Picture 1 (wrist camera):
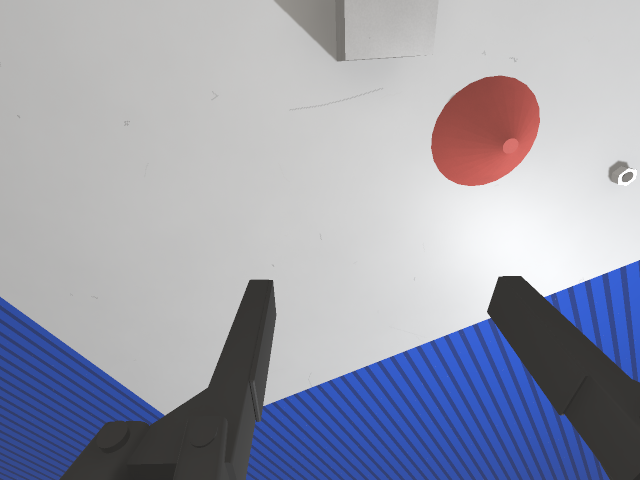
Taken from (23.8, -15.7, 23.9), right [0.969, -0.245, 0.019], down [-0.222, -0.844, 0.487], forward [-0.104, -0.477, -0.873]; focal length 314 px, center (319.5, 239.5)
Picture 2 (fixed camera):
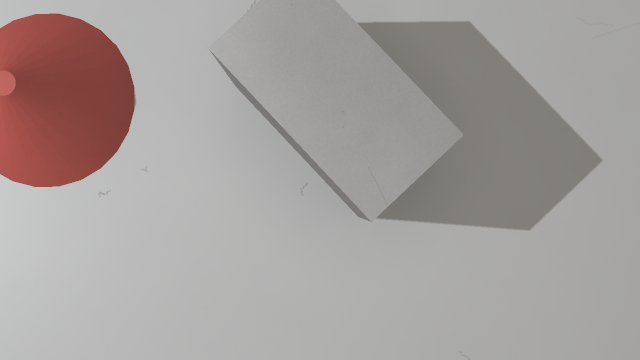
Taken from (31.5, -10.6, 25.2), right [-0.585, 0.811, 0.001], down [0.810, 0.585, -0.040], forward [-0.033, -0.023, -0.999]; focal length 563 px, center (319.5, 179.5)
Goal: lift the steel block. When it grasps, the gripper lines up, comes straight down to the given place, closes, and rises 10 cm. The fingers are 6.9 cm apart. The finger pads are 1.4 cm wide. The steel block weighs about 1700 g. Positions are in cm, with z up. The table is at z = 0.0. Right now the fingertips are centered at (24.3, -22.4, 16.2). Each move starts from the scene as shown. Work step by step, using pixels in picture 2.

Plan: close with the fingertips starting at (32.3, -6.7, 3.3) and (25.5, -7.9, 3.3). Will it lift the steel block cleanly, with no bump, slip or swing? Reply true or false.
Open fingertips: (389, 278) and (466, 118)
Their height above the table: 3.3 cm
Way in: clear.
The fingers overlap it by 3.1 cm from their tips.
They meet a corner or a slope.
That's too steep for friction to hold.
Answer: false

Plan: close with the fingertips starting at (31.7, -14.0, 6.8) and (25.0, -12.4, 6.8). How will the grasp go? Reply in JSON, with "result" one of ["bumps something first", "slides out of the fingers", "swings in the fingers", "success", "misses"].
Open fingertips: (231, 144) and (392, 10)
Their height above the table: 6.8 cm
Way in: clear.
Between the pads: nothing. They close 0.5 cm short of it.
Answer: {"result": "misses"}
